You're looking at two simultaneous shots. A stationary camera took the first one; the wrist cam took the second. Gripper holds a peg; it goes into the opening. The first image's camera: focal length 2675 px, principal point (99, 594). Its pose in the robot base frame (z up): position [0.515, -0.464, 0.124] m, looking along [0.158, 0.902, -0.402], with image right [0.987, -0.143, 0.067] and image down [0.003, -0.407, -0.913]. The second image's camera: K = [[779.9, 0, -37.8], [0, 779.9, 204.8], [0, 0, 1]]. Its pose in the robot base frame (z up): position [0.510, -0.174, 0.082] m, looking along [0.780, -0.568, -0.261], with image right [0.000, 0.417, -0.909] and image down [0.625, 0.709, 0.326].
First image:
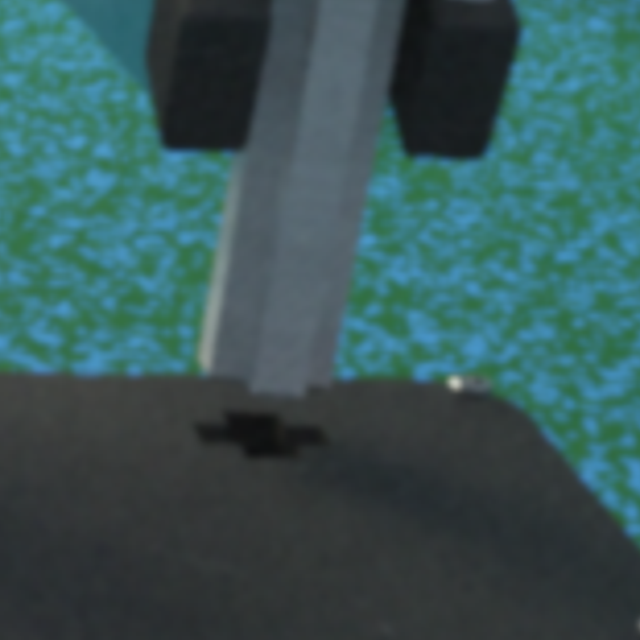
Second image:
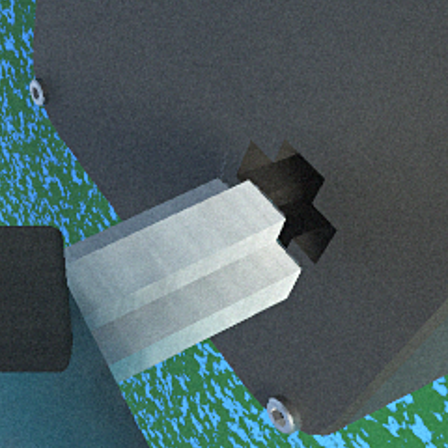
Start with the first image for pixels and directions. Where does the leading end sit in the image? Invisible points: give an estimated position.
(262, 381)
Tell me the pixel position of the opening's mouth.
(262, 434)
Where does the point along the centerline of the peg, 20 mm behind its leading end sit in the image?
(296, 194)
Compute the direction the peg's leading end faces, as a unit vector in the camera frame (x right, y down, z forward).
[-0.15, 0.92, 0.37]
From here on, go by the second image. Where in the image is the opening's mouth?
(282, 201)
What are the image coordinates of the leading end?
(259, 233)
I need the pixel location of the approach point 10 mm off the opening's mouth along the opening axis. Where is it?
(206, 232)
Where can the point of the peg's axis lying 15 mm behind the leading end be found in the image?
(137, 291)
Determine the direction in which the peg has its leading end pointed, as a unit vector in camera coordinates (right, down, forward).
[0.90, -0.39, 0.20]
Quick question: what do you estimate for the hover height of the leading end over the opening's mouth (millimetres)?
5.1
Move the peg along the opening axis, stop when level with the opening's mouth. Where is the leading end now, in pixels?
(297, 217)
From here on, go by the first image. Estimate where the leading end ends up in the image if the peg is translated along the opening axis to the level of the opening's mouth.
(258, 426)
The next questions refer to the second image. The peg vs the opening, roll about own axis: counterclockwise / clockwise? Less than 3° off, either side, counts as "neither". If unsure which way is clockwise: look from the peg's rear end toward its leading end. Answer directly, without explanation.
neither
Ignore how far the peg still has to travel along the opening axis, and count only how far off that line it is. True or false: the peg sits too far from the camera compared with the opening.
False
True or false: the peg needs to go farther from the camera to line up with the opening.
True
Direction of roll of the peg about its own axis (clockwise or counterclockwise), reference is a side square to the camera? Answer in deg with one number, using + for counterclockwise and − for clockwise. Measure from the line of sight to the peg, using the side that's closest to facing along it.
23.8
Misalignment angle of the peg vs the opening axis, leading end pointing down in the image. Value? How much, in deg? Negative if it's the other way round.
-3.0
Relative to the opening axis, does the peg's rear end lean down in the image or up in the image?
down
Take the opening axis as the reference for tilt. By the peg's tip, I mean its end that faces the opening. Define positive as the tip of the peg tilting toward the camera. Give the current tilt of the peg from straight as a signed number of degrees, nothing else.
4.0
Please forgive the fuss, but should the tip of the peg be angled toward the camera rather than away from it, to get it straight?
No
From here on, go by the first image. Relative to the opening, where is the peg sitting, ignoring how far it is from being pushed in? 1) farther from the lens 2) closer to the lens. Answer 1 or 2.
1
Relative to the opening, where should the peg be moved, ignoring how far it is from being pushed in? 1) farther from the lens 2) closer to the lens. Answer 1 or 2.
2
